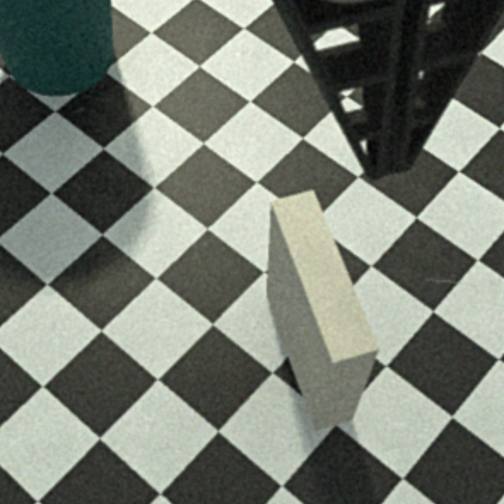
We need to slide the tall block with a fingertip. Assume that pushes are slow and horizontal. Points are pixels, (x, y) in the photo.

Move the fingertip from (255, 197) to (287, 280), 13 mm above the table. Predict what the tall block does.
It slides along with almost no turn.
